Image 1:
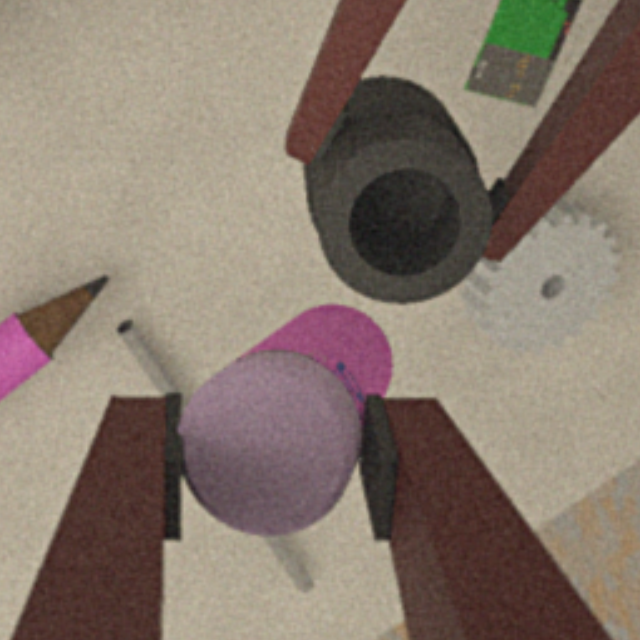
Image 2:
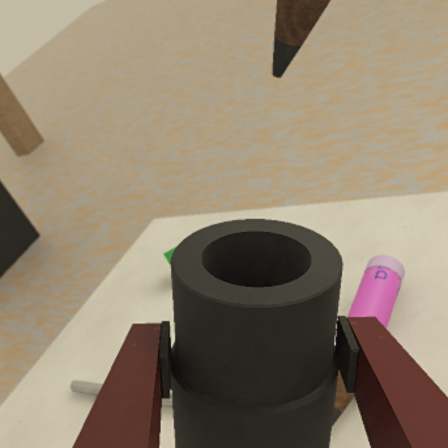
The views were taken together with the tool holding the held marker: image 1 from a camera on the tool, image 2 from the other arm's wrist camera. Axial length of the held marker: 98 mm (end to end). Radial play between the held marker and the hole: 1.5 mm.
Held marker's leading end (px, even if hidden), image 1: (349, 342)
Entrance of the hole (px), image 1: (404, 223)
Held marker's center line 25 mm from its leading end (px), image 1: (335, 360)
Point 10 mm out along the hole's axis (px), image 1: (410, 238)
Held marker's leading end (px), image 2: (276, 75)
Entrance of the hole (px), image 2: (256, 257)
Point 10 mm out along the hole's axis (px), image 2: (257, 211)
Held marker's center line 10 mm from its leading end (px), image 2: (293, 24)
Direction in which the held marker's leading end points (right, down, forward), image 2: [-0.25, 0.70, 0.67]
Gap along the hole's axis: 30.0 mm
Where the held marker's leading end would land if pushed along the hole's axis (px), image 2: (271, 216)
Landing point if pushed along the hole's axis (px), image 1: (340, 286)

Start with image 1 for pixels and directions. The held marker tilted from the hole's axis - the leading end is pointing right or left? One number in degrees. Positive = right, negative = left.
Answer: 4.7

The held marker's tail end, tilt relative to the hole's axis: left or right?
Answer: Left

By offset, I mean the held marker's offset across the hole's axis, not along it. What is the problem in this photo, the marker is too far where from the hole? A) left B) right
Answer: A

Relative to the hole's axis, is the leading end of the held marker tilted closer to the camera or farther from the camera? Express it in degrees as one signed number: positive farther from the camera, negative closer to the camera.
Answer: 16.9

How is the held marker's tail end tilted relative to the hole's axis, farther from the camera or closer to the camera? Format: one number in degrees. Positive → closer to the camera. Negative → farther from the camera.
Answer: 16.9

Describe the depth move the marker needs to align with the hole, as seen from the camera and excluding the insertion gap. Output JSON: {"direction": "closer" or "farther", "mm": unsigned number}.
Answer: {"direction": "closer", "mm": 9.3}

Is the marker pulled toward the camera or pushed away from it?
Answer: pushed

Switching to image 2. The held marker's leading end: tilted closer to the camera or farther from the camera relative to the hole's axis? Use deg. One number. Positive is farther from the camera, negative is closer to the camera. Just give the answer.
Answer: 7.5
